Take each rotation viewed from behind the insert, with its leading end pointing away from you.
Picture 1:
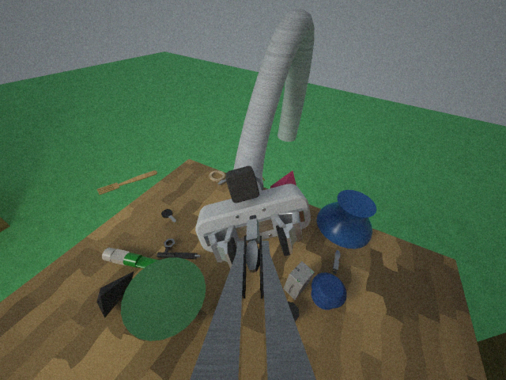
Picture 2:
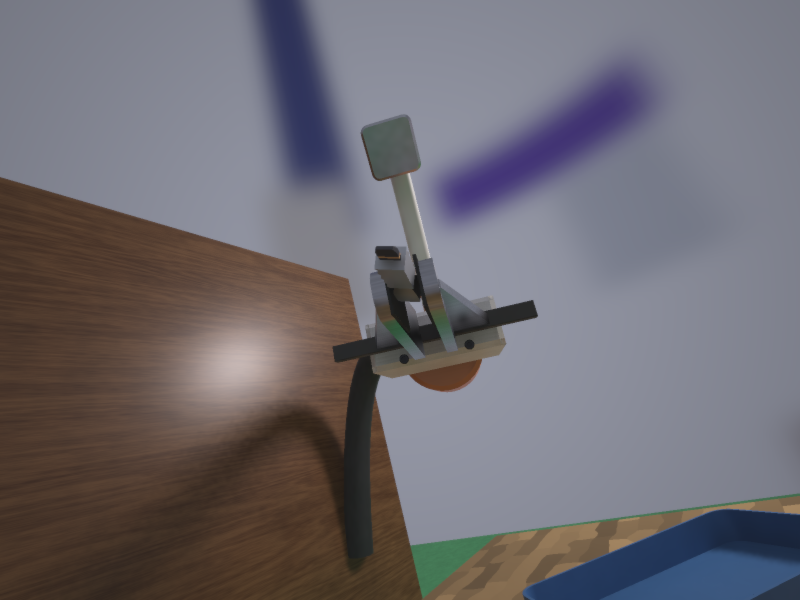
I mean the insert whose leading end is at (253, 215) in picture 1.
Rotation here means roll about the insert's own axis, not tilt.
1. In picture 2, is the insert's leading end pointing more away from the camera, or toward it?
toward

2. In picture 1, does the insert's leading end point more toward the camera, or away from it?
away

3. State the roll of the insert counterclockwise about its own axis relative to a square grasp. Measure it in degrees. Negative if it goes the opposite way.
17
